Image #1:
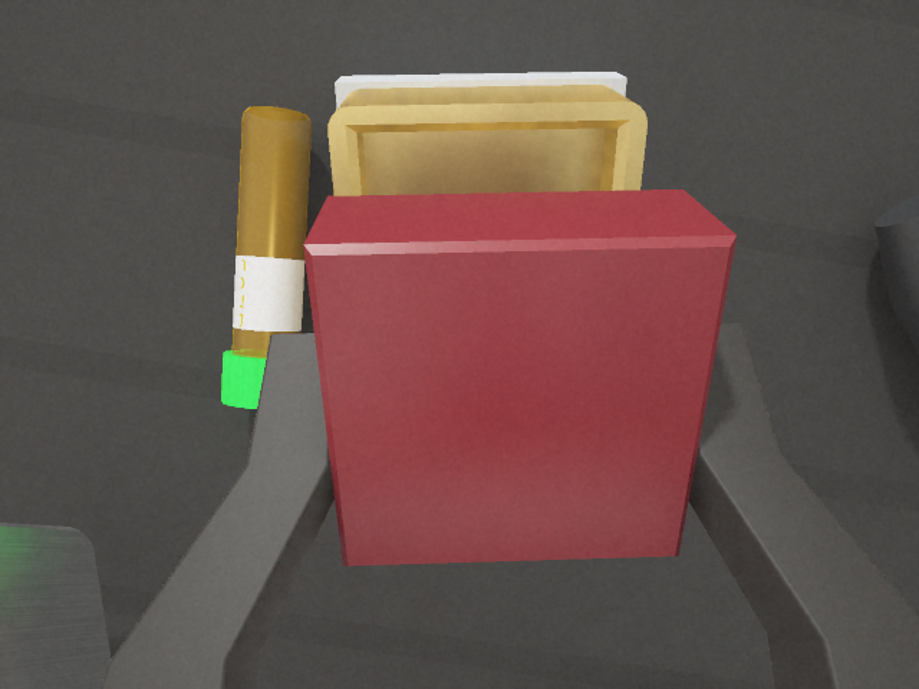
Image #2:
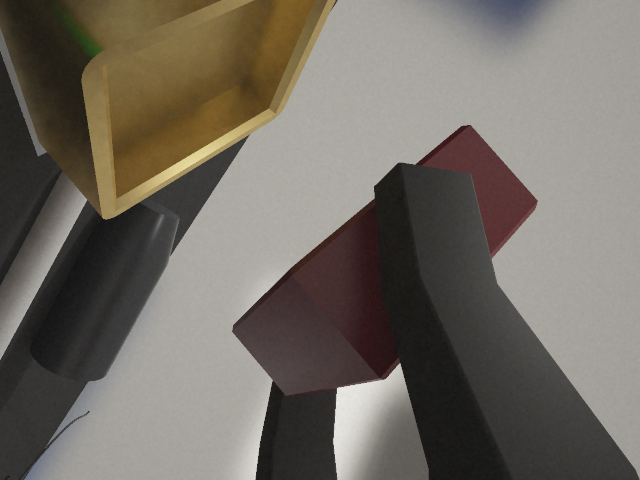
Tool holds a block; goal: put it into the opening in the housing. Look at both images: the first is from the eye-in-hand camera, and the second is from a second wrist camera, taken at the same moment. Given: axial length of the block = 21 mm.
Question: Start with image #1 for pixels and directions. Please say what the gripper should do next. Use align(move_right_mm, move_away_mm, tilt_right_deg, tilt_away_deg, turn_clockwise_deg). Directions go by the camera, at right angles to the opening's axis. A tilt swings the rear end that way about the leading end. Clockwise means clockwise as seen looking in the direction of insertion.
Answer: align(0.2, 0.0, 0, 0, 0)
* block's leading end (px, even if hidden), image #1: [502, 346]
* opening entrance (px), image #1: [487, 257]
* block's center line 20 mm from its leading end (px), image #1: [515, 420]
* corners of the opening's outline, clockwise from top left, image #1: [355, 134], [620, 129], [598, 360], [374, 365]
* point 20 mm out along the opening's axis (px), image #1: [494, 297]
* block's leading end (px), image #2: [336, 234]
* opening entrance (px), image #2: [218, 98]
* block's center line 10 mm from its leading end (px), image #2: [368, 270]
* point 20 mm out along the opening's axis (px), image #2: [279, 169]
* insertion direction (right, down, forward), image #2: [-0.65, -0.76, 0.04]
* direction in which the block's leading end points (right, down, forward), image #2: [-0.65, -0.76, 0.04]
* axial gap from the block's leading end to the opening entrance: 38 mm
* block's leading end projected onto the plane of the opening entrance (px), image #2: [218, 98]
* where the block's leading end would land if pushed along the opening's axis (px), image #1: [486, 257]
